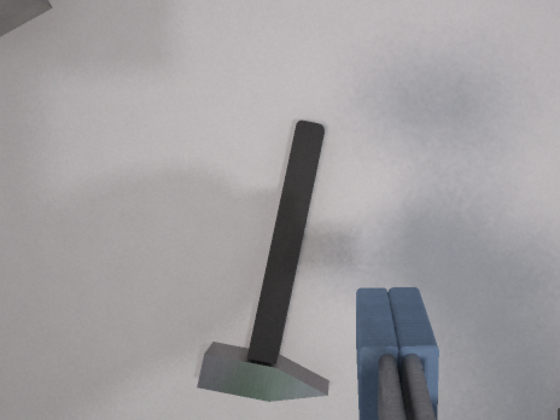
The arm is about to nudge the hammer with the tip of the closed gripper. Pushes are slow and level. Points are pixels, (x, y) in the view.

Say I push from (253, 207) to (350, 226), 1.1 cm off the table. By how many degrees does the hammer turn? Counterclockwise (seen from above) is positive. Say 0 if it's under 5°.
-32
